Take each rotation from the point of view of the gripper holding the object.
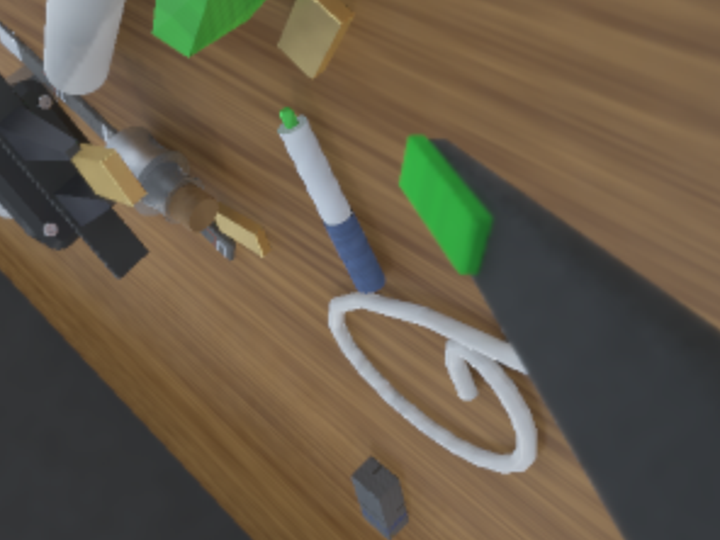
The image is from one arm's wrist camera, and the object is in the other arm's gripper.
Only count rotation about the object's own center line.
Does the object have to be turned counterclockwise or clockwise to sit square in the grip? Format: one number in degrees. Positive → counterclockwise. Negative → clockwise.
-3
